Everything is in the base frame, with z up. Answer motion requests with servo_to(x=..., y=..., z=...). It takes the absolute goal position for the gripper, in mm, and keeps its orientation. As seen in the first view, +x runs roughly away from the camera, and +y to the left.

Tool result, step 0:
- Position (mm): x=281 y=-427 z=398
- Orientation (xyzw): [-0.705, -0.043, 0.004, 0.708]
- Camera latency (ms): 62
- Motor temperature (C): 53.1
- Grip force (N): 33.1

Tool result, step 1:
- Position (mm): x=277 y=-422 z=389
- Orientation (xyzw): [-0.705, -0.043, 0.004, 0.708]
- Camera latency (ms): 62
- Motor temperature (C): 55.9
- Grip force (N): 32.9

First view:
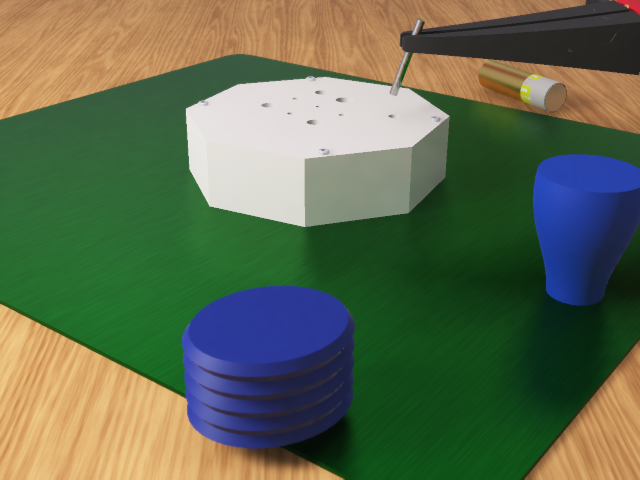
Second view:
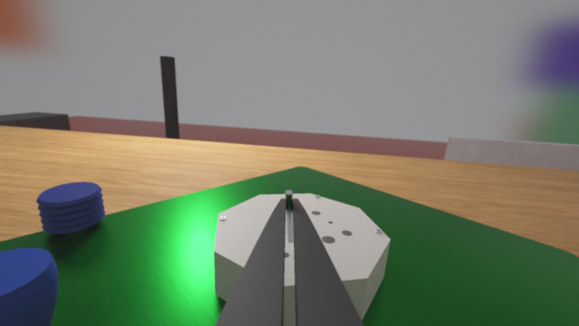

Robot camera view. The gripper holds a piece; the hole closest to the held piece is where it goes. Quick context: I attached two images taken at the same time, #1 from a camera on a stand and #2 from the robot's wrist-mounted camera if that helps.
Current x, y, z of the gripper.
x=277 y=-422 z=389
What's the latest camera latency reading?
62 ms
